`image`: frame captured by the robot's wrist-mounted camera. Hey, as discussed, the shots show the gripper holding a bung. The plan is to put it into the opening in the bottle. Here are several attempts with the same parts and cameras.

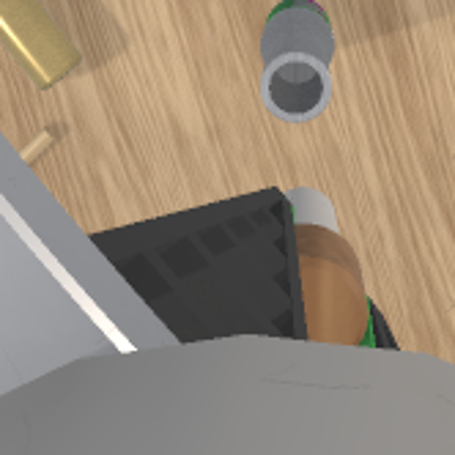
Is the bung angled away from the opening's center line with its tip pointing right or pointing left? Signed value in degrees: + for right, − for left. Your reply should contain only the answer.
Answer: 0

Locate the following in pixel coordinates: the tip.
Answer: (302, 218)

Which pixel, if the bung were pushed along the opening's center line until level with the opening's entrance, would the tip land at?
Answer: (302, 144)

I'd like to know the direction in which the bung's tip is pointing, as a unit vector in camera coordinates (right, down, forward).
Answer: [-0.03, -0.19, 0.98]

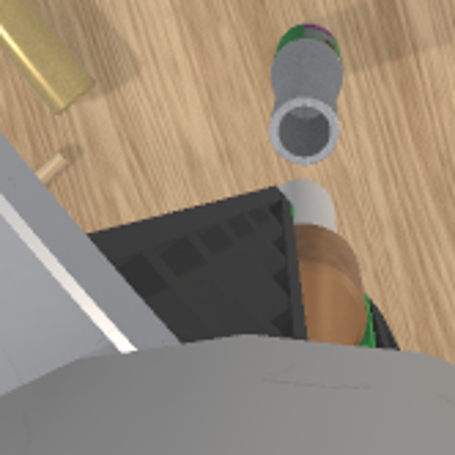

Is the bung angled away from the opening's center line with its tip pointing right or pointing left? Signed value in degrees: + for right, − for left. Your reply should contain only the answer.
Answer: -1

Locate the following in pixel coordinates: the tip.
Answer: (300, 210)

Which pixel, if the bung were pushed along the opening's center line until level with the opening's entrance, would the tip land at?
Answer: (304, 131)

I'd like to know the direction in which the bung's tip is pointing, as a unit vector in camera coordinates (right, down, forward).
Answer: [-0.03, -0.24, 0.97]

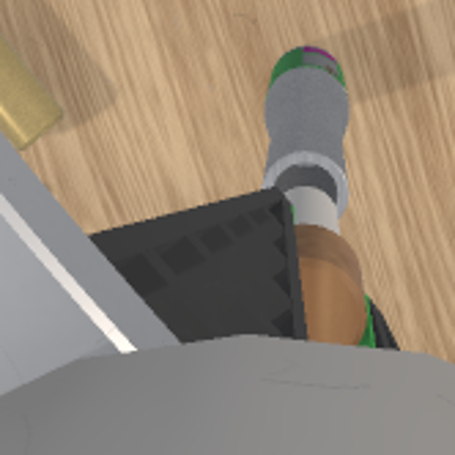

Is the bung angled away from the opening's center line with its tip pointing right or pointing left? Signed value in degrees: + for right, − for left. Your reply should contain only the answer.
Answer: 0

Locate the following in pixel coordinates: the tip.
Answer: (304, 217)

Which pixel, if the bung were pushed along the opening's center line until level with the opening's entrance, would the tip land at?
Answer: (305, 194)

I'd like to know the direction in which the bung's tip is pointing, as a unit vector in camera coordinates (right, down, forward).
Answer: [-0.01, -0.19, 0.98]

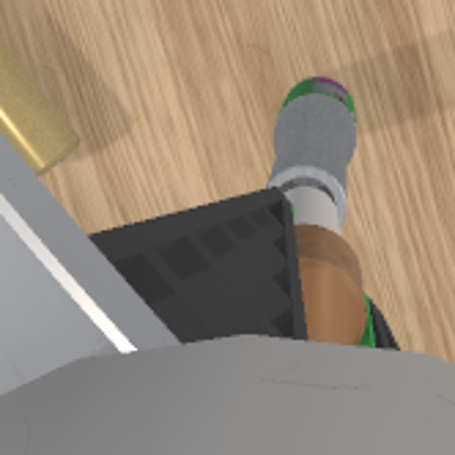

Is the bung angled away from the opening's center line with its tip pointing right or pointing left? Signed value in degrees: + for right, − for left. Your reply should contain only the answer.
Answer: -2

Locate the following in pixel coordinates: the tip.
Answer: (304, 217)

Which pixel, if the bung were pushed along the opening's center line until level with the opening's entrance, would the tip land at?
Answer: (308, 193)

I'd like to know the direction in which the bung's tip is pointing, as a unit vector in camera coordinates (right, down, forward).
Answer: [-0.01, -0.19, 0.98]

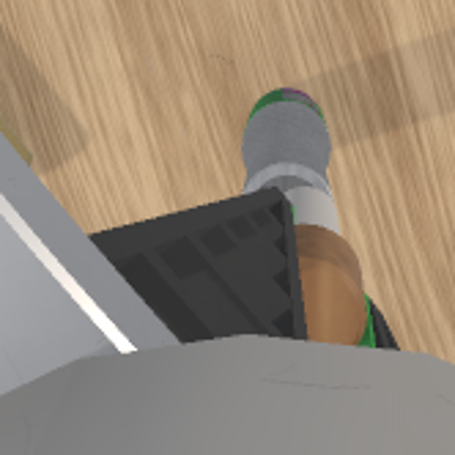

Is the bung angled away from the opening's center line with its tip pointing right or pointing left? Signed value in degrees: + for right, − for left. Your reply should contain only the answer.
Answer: 2

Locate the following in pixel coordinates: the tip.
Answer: (304, 217)

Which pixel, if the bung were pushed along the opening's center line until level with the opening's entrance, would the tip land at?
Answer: (304, 216)

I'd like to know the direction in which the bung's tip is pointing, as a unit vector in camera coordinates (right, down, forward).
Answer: [-0.01, -0.19, 0.98]

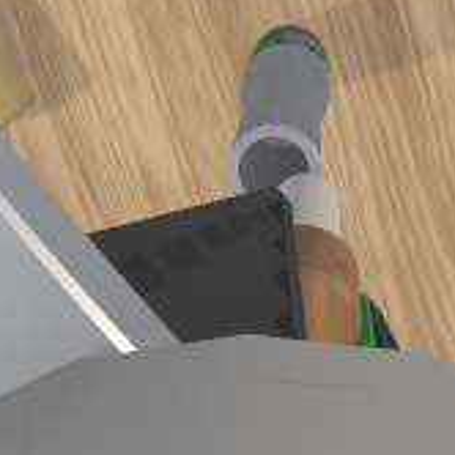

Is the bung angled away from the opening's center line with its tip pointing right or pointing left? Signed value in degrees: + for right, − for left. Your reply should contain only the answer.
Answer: 1

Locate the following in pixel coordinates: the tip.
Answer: (305, 204)

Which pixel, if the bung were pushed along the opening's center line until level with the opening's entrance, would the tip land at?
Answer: (306, 200)

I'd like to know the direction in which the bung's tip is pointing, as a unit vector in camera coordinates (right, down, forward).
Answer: [0.01, -0.27, 0.96]

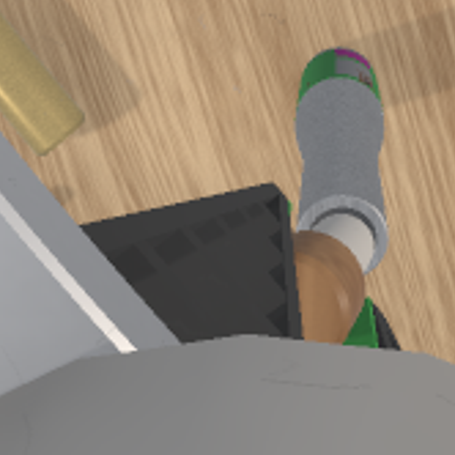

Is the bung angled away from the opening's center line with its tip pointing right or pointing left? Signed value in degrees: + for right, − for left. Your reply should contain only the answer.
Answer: 10

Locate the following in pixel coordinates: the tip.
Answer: (342, 245)

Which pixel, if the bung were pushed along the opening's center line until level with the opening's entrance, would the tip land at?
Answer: (341, 239)

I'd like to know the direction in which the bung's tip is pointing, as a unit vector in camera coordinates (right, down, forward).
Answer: [0.19, -0.06, 0.98]

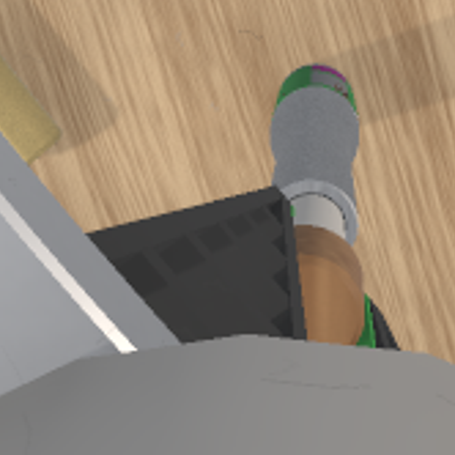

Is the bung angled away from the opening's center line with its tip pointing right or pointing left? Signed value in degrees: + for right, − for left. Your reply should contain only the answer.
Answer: 1

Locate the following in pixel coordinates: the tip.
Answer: (311, 226)

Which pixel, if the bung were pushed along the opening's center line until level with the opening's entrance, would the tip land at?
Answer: (311, 225)

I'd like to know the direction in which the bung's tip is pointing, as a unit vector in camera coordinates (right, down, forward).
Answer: [0.02, -0.15, 0.99]
